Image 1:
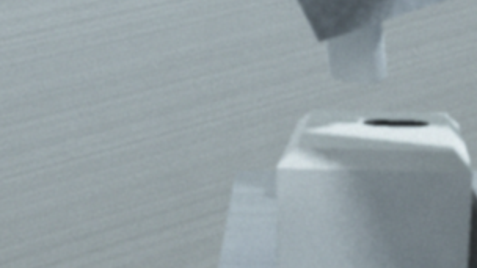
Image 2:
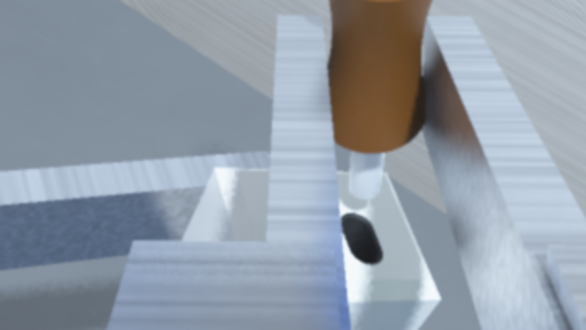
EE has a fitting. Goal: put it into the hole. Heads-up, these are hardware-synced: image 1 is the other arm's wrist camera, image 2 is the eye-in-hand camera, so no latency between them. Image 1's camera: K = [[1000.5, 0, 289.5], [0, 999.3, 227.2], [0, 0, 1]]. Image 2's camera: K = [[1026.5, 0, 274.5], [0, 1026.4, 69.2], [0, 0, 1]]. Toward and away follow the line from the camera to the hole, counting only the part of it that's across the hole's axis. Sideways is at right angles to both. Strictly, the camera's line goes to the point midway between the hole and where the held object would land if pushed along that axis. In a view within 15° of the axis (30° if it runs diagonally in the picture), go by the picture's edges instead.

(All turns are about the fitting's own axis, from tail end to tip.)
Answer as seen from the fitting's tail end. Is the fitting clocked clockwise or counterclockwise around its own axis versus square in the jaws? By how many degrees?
Clockwise, 10 degrees
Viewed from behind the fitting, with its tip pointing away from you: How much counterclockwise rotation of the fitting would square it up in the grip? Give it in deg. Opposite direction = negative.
10
